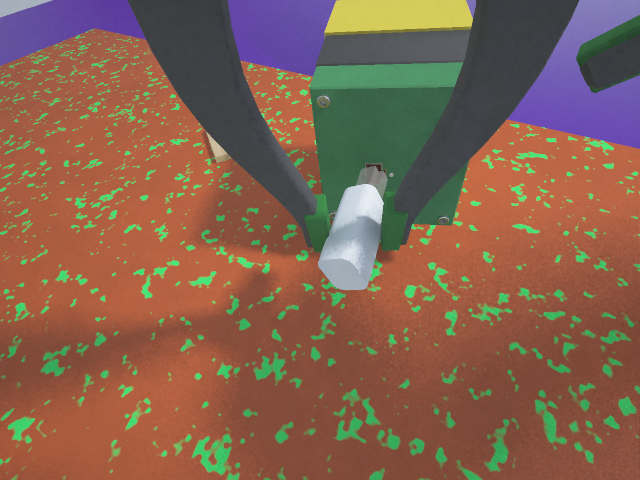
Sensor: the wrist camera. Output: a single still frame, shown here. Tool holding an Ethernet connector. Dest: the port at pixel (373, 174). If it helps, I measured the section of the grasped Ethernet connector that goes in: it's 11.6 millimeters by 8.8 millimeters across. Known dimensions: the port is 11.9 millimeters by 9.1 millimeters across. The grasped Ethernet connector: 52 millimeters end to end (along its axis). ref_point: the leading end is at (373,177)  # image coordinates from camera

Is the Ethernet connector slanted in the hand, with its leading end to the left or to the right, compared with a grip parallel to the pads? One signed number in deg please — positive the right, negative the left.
15

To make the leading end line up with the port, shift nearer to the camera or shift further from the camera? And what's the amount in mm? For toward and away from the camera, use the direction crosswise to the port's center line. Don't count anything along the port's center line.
Further, 11 mm

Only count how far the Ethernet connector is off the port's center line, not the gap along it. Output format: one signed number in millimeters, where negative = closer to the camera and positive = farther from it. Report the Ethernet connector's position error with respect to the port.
-11

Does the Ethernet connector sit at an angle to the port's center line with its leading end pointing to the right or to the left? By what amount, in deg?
Right, 9°

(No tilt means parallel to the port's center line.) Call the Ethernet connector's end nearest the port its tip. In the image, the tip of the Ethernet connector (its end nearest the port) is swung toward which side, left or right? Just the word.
right

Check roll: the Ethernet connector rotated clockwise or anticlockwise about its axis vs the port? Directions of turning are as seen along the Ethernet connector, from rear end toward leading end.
Anticlockwise

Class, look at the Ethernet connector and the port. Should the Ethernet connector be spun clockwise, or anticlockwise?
clockwise
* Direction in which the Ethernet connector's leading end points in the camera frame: [0.29, -0.75, 0.60]
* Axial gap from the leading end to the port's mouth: 15 mm
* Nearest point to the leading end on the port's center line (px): (371,195)
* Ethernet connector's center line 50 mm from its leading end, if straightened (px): (366,272)
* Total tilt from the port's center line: 9°
